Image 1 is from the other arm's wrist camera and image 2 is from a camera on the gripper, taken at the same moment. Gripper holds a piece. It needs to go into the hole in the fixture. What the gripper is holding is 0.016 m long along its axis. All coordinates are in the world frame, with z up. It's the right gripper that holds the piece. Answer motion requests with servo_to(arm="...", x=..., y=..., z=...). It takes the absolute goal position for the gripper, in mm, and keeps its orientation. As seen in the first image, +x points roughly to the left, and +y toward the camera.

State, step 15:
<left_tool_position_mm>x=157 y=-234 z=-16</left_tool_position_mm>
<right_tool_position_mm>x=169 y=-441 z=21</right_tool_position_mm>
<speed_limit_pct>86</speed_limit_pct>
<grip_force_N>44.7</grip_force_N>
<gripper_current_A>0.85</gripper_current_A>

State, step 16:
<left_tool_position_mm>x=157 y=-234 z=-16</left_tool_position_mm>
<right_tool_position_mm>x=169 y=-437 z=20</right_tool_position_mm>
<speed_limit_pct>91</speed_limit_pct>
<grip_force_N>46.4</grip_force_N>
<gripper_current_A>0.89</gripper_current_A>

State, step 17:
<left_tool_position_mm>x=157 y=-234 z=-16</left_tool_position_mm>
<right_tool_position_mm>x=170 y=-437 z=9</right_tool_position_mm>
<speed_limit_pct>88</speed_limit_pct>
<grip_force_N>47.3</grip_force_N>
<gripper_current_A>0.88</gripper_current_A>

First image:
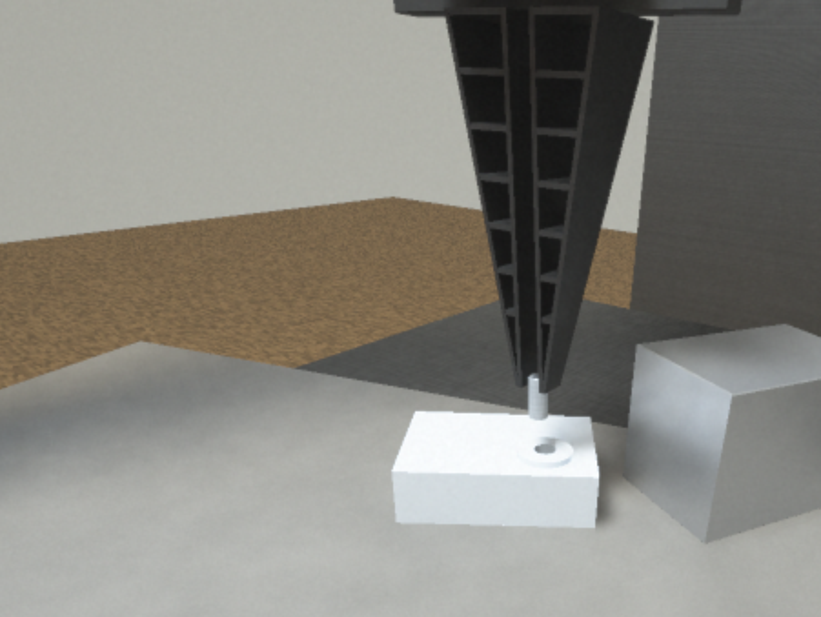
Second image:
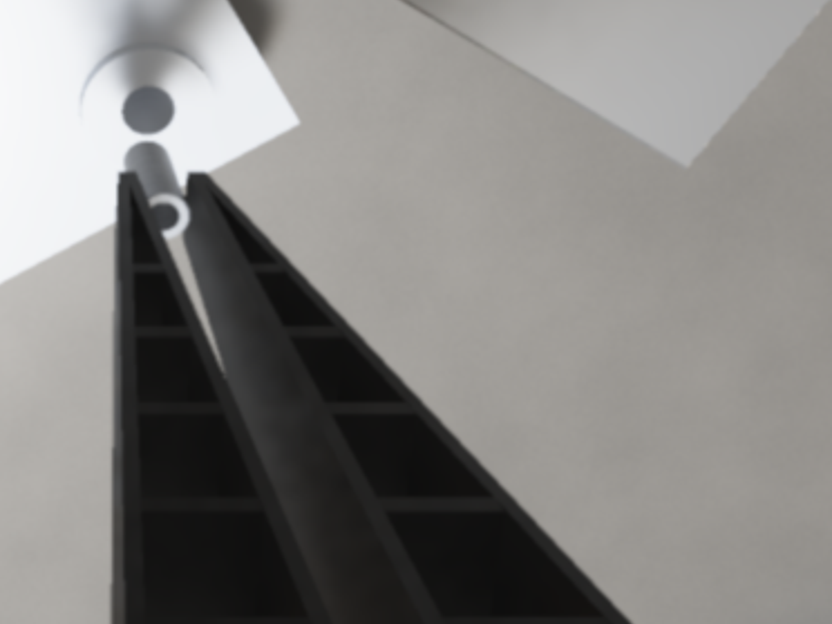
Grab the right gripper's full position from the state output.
x=170 y=-437 z=9
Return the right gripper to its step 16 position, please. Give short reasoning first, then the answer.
Now at x=170 y=-437 z=9
Move by x=-1 y=0 z=11
x: 170 - 1 = 169
y: -437 + 0 = -437
z: 9 + 11 = 20
Answer: servo_to(arm="right", x=169, y=-437, z=20)
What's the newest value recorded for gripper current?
0.88 A
